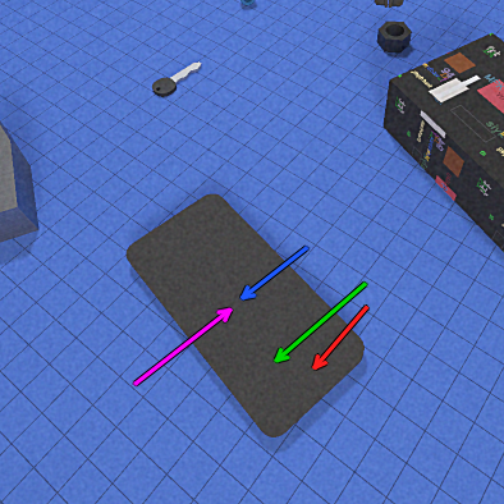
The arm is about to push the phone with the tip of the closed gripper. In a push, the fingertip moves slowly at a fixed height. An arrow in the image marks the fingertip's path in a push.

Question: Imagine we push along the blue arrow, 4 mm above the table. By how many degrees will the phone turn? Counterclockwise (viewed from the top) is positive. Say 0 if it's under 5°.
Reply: 0
